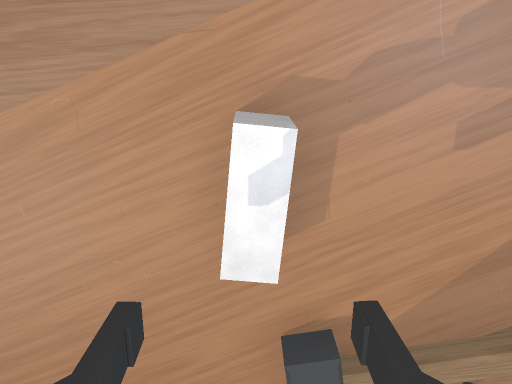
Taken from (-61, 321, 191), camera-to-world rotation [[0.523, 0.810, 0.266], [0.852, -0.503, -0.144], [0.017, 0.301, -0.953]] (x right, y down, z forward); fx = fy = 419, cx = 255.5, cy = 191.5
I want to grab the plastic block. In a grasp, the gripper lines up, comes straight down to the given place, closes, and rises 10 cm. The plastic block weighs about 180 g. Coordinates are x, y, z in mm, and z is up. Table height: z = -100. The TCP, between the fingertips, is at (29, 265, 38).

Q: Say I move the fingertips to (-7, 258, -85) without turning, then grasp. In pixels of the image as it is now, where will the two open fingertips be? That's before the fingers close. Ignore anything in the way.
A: (146, 179) and (276, 180)

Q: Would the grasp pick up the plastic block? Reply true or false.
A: false

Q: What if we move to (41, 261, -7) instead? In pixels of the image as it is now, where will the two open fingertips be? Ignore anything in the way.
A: (170, 291) and (336, 290)

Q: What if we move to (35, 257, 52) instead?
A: (126, 363) and (349, 361)

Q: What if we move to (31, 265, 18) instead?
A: (155, 299) and (344, 298)
